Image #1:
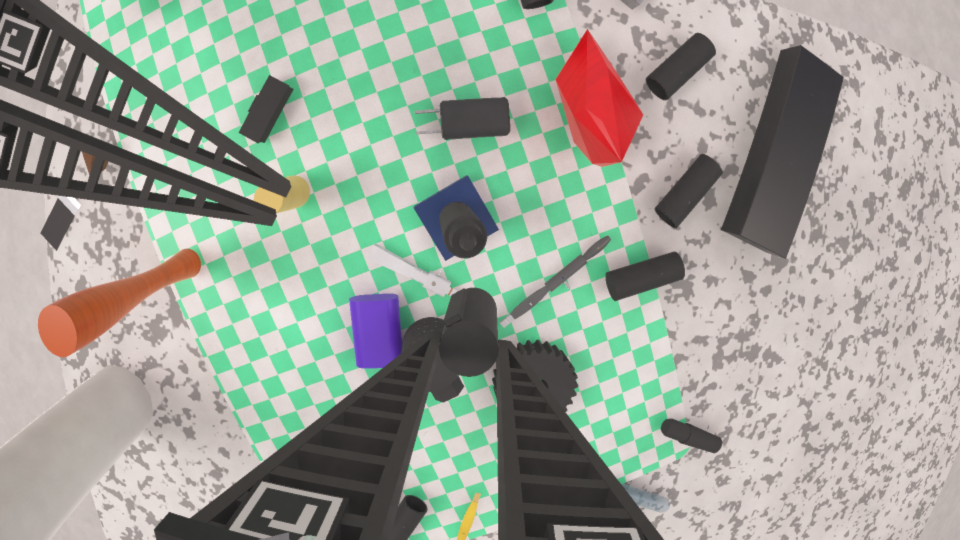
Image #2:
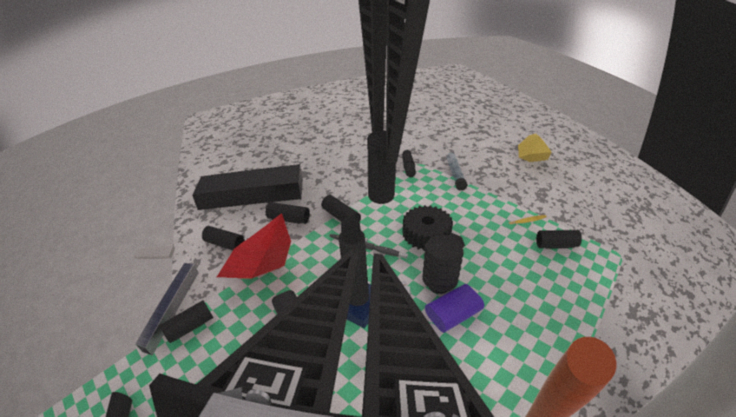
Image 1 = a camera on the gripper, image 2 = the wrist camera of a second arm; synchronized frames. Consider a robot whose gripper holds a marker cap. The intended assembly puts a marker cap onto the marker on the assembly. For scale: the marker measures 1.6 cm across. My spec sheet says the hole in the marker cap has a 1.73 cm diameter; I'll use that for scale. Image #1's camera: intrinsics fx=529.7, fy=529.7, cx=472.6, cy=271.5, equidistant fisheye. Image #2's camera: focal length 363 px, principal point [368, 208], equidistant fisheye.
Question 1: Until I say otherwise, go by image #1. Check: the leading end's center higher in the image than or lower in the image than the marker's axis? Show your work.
Leading end at [473, 310], marker at [469, 244]
Gap along the axis ≈ 6.0 mm
Pushed straight on, it lands at [472, 306]
Its miss has a component of 61.5 px toward the bottom of the picture
Scale that way ≈ 2.23 px/mm
Offset = 61.5 / 2.23 = 27.6 mm
Final answer: lower
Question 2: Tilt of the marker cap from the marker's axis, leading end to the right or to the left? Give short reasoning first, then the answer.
Leading end at [473, 310]
50 mm back along its center line: [468, 348]
If it were straight, that would be at [486, 351]
The difference has a component of 17.4 px to the left
At about 2.92 px/mm, that's 17.4 / 2.92 = 6.0 mm
Its rear end leans asin(6.0 / 50) = 7° that way, so its leading end points to the right
Final answer: right
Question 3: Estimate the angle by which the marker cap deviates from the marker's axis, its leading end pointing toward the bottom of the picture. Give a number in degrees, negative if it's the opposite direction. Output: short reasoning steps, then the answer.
Leading end at [473, 310]
50 mm back along its center line: [468, 348]
If it were straight, that would be at [486, 351]
The difference has a component of 3.1 px toward the top of the picture
At about 2.73 px/mm, that's 3.1 / 2.73 = 1.1 mm
Its rear end leans asin(1.1 / 50) = 1° that way, so its leading end points toward the bottom of the picture
Final answer: +1
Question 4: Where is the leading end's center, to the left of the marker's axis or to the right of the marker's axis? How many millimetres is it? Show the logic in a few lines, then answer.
Leading end at [473, 310], marker at [469, 244]
Gap along the axis ≈ 6.0 mm
Pushed straight on, it lands at [472, 306]
Its miss has a component of 3.0 px to the right
Scale that way ≈ 2.28 px/mm
Offset = 3.0 / 2.28 = 1.3 mm
Final answer: 1.3 mm right
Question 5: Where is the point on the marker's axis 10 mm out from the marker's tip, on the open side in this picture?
[471, 248]
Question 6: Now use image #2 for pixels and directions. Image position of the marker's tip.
[349, 213]
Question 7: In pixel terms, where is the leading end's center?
[381, 195]
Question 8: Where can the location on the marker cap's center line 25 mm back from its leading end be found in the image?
[381, 169]
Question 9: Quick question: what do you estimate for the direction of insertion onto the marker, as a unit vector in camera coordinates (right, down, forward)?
[0.04, 0.79, 0.61]
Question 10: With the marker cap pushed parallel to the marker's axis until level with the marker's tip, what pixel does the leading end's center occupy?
[381, 201]
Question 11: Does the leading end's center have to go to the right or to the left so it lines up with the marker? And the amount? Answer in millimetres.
24.5 mm left
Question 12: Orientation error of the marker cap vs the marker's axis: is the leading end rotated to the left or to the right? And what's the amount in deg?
2° left
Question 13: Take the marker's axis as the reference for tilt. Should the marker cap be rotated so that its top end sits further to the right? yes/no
no
